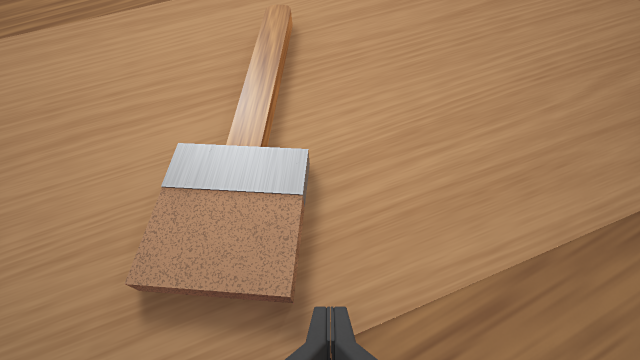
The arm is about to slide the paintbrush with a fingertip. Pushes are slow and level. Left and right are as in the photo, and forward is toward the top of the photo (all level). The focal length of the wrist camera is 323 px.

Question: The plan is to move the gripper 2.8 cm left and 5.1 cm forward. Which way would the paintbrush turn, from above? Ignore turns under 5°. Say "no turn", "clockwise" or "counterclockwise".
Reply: clockwise

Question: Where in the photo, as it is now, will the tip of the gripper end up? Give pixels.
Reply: (270, 205)
